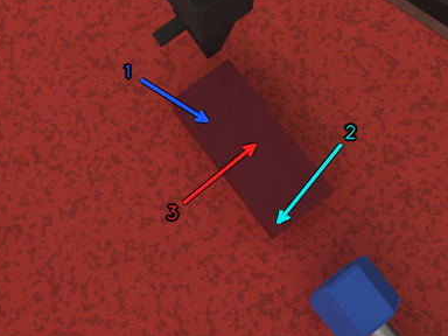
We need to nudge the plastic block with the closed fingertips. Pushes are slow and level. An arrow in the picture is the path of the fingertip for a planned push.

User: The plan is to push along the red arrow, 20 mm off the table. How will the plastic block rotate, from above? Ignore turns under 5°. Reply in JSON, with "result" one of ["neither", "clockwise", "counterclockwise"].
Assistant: {"result": "neither"}
